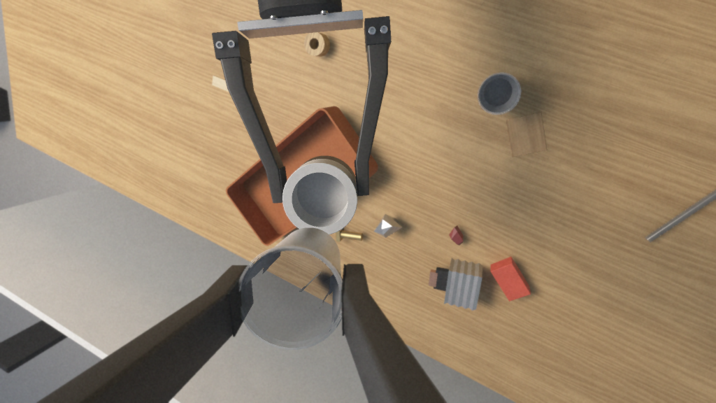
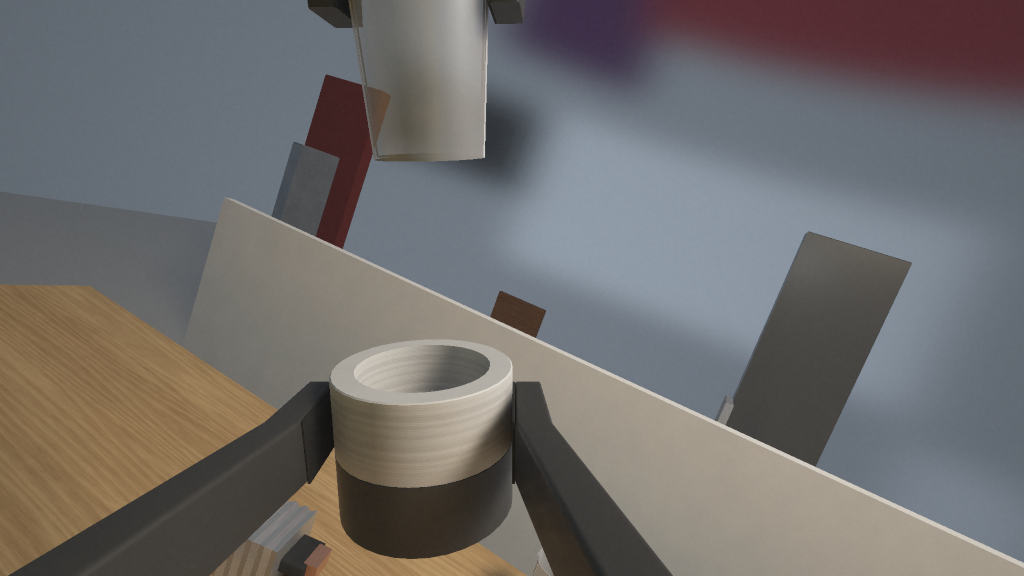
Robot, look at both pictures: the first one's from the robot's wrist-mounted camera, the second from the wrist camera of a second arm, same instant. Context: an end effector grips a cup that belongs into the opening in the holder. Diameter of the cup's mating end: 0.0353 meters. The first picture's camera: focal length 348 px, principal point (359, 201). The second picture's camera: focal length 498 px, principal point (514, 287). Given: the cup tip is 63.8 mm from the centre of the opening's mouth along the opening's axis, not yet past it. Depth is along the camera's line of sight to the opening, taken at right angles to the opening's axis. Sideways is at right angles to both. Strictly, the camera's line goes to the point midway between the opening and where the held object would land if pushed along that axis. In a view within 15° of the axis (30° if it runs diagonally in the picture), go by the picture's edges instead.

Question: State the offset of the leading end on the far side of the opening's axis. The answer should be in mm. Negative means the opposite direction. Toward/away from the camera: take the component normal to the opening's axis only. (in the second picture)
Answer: 18

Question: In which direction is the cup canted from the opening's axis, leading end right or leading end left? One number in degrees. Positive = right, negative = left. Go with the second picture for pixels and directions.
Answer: 2.0

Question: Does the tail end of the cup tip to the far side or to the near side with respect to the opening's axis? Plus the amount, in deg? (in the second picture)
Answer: near side, 5.8°

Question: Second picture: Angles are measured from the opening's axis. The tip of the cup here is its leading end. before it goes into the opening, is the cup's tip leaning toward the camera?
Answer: no
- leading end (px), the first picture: (309, 257)
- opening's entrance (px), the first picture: (319, 200)
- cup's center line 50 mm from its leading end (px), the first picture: (294, 291)
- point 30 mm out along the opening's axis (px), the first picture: (315, 211)
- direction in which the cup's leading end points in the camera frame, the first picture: [-0.01, -0.14, 0.99]
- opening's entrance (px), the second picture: (423, 365)
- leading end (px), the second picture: (430, 158)
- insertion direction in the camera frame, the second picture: [0.00, 0.98, 0.20]
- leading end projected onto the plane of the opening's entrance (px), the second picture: (436, 347)
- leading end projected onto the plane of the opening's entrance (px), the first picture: (321, 223)

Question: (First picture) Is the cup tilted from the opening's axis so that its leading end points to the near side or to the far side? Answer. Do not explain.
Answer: far side

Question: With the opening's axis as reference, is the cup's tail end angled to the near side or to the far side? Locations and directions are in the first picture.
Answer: near side
